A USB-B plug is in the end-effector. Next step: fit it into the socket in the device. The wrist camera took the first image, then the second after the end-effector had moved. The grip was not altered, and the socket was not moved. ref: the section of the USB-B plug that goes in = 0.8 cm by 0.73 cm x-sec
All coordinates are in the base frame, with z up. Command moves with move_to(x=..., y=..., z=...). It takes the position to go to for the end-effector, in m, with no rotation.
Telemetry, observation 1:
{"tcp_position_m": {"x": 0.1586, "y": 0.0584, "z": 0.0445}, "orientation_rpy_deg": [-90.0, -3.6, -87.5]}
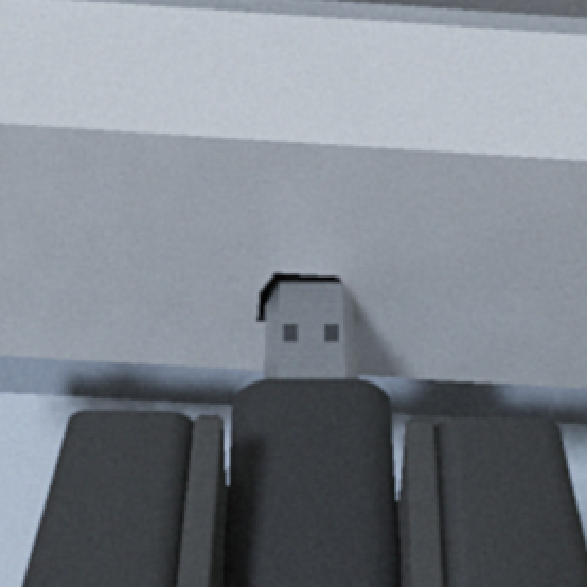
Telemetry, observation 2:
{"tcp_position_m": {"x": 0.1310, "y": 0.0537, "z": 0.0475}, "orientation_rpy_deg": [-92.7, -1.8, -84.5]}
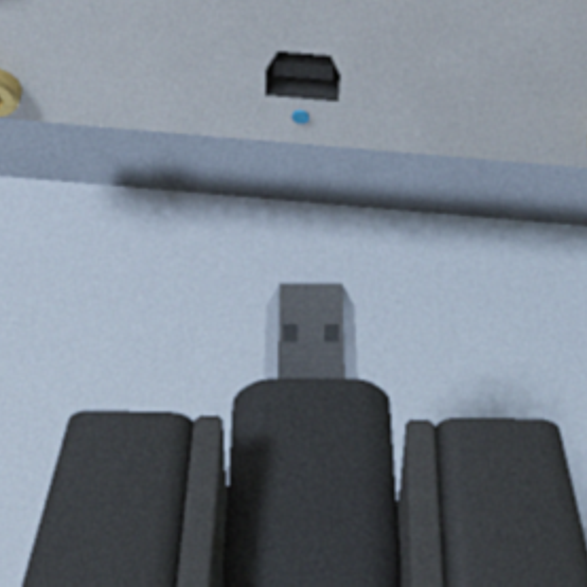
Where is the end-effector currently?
{"x": 0.1310, "y": 0.0537, "z": 0.0475}
